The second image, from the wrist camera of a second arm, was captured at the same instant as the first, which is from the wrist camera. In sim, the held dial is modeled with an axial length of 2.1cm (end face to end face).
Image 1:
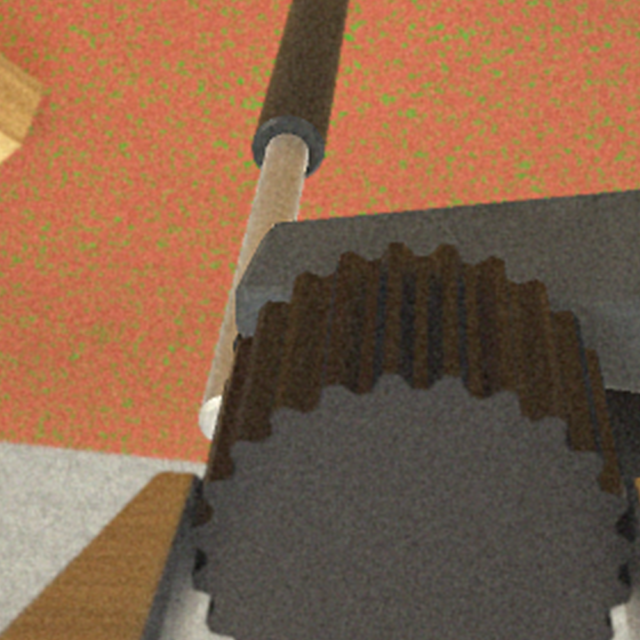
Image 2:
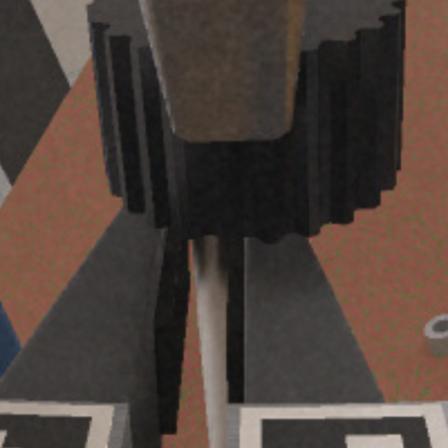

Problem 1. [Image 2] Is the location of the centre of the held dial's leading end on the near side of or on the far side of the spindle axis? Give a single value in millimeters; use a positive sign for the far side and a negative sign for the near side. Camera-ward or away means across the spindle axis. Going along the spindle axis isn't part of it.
-18.1

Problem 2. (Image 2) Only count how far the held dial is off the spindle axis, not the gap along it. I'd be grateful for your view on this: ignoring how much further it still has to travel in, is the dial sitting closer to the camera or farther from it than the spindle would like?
closer

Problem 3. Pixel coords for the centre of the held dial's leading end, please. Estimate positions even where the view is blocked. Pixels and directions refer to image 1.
(415, 412)

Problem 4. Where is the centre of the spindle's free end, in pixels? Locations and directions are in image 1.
(227, 424)

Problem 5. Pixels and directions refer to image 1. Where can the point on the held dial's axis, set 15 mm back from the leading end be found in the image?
(413, 519)

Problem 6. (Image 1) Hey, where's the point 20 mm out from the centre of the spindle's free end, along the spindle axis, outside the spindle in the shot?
(197, 563)

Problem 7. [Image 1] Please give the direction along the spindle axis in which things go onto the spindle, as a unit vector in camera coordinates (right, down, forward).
[0.00, -0.37, 0.93]

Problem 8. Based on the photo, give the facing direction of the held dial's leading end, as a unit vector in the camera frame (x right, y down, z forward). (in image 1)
[0.00, -0.37, 0.93]

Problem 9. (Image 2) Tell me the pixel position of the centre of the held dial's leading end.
(253, 161)

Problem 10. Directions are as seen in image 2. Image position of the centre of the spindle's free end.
(205, 147)

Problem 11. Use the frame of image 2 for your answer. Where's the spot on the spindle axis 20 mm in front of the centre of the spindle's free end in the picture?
(195, 7)

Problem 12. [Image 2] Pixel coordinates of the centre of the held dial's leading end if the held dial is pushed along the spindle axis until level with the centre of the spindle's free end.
(255, 217)

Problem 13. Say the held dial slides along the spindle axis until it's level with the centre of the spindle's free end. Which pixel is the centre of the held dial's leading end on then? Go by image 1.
(416, 366)
